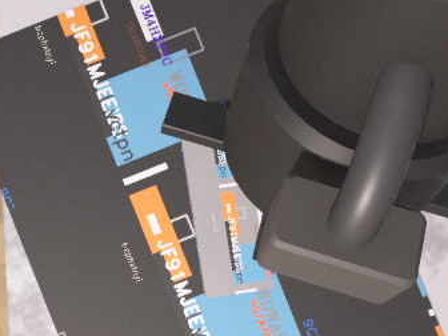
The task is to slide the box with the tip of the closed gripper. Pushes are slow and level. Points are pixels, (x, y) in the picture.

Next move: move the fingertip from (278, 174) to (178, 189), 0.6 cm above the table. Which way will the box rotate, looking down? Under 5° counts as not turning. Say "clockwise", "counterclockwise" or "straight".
counterclockwise
